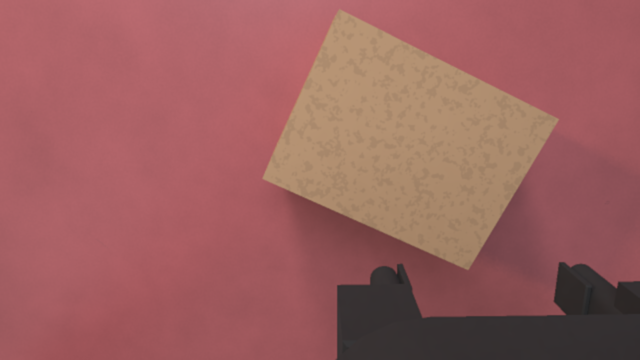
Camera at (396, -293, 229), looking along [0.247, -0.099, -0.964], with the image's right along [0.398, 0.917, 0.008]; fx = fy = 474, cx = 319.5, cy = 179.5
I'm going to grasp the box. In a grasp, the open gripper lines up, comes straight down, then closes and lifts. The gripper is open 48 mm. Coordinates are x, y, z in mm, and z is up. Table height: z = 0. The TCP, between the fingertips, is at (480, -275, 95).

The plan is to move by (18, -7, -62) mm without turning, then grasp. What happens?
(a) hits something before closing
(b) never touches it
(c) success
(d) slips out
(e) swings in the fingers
d
